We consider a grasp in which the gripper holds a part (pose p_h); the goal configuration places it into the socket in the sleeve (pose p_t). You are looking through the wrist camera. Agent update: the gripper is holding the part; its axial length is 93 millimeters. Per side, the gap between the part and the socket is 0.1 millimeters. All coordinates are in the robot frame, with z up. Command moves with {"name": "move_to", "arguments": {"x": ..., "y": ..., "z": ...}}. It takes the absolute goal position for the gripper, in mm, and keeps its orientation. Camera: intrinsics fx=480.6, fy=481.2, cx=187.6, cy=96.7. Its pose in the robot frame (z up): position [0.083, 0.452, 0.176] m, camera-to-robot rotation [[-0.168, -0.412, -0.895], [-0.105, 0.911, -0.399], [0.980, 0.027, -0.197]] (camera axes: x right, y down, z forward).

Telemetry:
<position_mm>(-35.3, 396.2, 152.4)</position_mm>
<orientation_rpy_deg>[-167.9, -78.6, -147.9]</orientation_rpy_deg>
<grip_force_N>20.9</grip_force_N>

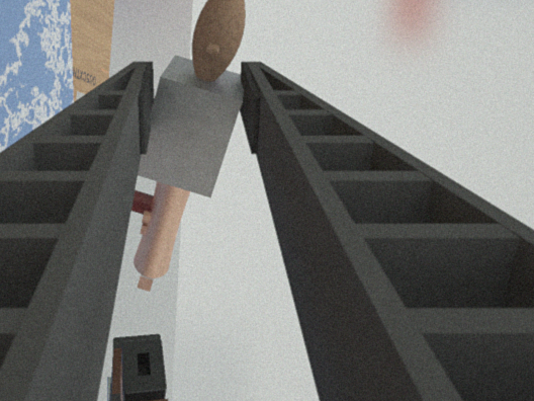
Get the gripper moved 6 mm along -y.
{"name": "move_to", "arguments": {"x": -35.3, "y": 390.2, "z": 152.4}}

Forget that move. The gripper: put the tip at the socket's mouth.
{"name": "move_to", "arguments": {"x": -72.5, "y": 422.6, "z": 145.8}}
